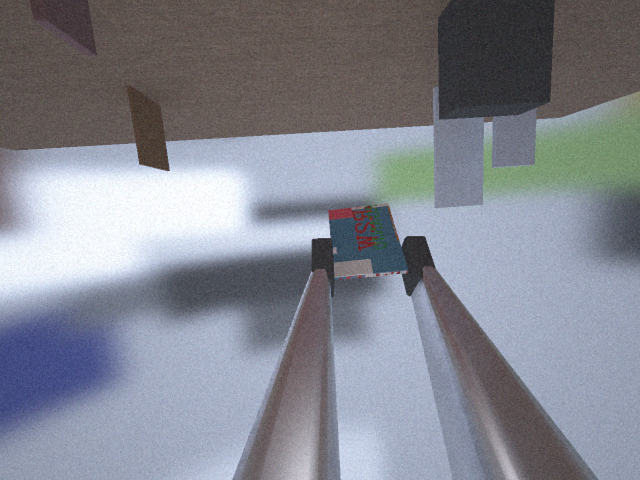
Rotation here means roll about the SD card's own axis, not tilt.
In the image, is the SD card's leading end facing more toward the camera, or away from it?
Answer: away

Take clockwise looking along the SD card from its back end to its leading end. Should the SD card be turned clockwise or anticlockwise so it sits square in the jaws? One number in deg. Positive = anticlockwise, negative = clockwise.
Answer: -6
